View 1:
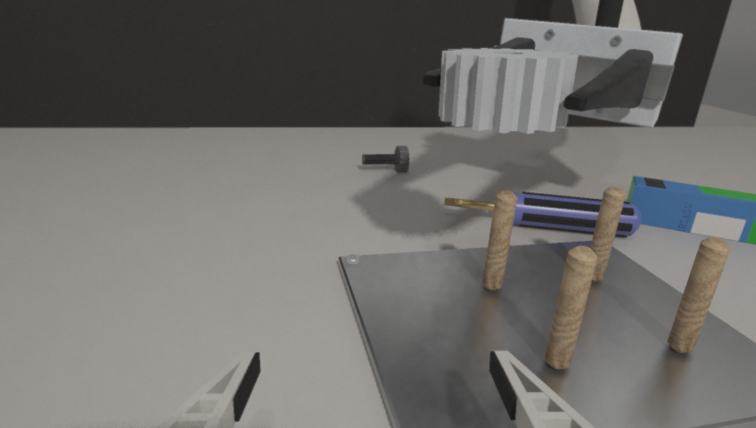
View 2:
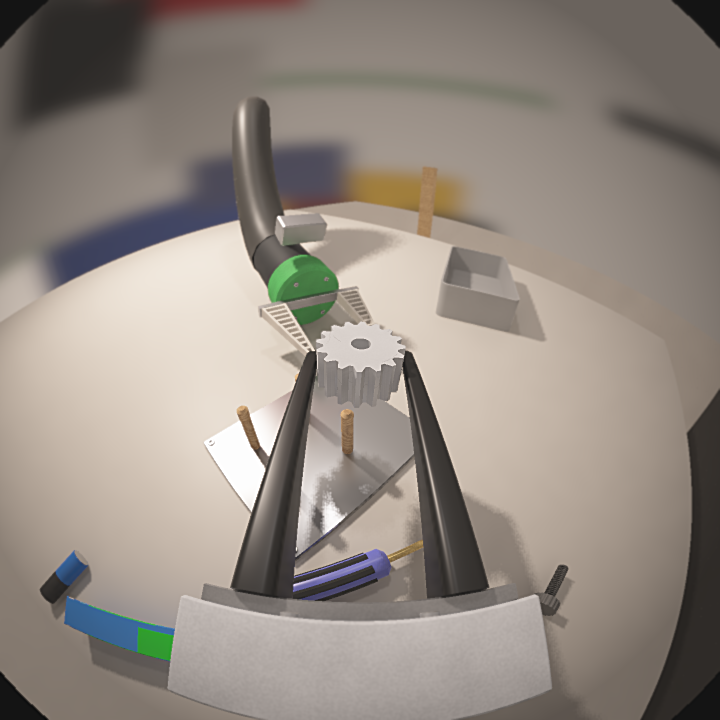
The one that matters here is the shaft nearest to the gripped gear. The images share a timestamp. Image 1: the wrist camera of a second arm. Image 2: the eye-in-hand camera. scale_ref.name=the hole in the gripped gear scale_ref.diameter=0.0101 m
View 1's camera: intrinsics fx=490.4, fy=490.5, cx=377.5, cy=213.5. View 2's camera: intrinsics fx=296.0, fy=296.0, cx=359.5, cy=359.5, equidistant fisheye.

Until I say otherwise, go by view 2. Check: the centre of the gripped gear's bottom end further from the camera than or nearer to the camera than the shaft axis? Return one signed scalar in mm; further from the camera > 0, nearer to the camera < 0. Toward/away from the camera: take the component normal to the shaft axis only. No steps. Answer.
0.6

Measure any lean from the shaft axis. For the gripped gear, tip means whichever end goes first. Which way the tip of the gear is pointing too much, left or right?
It points too much to the left.

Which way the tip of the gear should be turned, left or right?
It should be turned to the right.

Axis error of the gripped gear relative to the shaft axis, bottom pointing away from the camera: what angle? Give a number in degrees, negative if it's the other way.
-1

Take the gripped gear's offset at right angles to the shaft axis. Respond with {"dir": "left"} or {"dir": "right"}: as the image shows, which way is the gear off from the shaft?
{"dir": "right"}

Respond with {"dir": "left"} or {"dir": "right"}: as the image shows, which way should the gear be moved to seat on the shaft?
{"dir": "left"}

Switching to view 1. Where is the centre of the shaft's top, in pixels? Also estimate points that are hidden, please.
(507, 192)

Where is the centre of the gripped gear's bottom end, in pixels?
(501, 119)

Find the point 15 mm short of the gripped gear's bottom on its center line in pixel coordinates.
(505, 76)

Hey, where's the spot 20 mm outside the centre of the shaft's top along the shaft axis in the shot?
(515, 140)

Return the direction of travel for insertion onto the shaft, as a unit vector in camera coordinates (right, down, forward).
[-0.05, 0.92, 0.38]

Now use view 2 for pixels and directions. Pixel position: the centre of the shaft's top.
(347, 411)

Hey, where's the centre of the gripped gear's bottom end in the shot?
(358, 378)

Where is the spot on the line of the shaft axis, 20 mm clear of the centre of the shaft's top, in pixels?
(347, 388)

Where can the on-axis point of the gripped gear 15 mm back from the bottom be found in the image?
(360, 356)

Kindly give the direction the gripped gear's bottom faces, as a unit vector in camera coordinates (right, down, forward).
[-0.06, 0.80, 0.60]

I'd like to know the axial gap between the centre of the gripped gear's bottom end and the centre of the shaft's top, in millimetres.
26.8 mm

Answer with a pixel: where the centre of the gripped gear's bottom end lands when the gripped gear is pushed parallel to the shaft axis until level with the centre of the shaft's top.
(357, 411)

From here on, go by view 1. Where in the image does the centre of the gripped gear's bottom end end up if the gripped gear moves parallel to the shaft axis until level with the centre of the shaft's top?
(490, 189)
